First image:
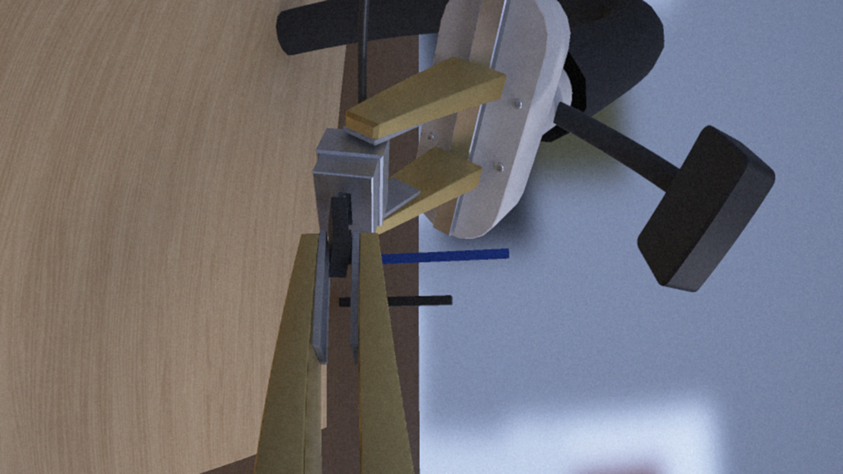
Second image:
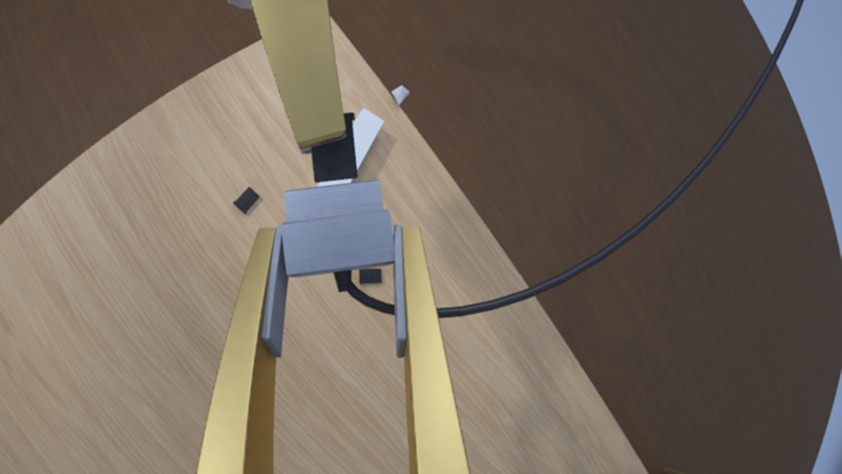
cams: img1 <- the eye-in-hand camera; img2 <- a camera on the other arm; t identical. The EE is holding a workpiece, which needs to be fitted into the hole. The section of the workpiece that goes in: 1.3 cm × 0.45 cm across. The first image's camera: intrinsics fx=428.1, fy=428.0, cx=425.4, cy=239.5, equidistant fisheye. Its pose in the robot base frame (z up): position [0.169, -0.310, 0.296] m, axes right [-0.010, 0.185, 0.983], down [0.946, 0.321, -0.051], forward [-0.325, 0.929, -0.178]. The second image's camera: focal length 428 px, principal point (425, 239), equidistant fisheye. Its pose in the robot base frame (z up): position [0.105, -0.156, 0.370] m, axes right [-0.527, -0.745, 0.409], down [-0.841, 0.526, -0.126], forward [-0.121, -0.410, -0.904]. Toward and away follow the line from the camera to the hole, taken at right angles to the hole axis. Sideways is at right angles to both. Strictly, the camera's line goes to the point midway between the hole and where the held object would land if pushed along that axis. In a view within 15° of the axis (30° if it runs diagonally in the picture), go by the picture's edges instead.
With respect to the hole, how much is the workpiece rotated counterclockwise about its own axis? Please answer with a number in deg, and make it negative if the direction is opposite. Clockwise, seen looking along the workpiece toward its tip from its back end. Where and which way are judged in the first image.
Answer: -9
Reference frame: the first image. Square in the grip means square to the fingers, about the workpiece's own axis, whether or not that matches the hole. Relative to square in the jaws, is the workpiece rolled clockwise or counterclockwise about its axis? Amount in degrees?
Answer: clockwise, 10 degrees
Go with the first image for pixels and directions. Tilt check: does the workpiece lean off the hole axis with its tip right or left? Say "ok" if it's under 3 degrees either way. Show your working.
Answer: Tip at (336, 212)
10 mm back along its center line: (338, 235)
If it were straight, that would be at (328, 235)
The difference has a component of 8.8 px right
At about 3.41 px/mm, that's 8.8 / 3.41 = 2.6 mm
Its back end leans asin(2.6 / 10) = 15° that way, so its tip points left
So: left
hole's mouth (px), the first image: (344, 209)
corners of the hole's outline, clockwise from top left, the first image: (335, 191), (351, 193), (352, 225), (337, 223)
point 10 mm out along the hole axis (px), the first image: (336, 231)
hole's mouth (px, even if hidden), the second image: (332, 191)
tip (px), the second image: (336, 180)
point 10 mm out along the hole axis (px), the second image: (329, 159)
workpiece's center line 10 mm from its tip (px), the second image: (333, 147)
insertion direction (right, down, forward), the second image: [0.14, 0.99, -0.06]
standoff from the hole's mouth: 3.6 mm
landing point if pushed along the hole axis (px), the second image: (337, 191)
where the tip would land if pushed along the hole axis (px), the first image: (339, 205)
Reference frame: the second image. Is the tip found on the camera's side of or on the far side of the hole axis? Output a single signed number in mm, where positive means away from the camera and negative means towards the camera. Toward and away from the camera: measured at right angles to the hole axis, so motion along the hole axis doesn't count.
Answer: 1.5
